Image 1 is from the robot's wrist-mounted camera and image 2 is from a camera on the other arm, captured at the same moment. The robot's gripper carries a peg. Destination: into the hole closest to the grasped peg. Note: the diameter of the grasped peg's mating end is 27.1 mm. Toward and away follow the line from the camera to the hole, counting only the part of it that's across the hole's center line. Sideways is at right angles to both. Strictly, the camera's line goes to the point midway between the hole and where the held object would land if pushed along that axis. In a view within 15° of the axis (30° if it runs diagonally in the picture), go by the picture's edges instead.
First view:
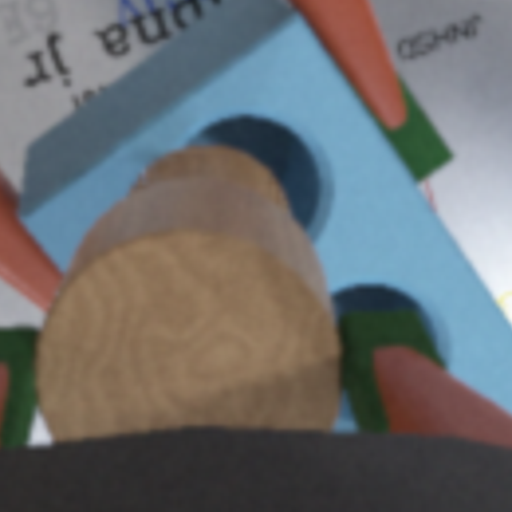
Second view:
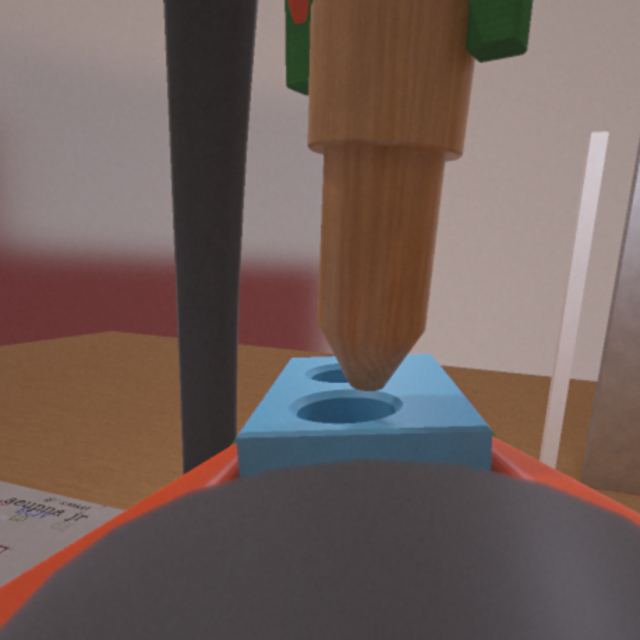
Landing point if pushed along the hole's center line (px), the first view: [204, 194]
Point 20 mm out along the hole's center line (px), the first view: [262, 225]
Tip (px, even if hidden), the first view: [208, 203]
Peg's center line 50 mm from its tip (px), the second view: [382, 177]
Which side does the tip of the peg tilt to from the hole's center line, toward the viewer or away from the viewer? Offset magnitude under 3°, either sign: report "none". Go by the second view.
Away
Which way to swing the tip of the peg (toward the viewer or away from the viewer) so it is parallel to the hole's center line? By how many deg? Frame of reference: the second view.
Toward, 6°
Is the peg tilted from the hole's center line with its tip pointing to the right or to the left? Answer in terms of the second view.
Left
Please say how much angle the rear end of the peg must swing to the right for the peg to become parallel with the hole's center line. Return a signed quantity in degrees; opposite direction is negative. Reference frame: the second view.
-5
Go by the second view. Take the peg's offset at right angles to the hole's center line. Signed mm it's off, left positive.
-6 mm
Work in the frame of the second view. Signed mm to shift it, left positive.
6 mm
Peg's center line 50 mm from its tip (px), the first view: [197, 294]
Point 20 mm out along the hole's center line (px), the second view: [342, 332]
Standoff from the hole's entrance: 7 mm
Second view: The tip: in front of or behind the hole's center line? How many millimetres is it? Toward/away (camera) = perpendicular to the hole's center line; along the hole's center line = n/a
In front, 4 mm
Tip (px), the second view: [366, 384]
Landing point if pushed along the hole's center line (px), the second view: [367, 408]
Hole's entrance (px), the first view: [245, 193]
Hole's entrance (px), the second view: [345, 404]
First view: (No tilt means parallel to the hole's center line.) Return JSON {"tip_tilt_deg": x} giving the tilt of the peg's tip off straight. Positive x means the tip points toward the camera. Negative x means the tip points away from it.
{"tip_tilt_deg": -5}
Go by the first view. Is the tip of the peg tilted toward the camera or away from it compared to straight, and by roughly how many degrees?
Away from the camera, 5°
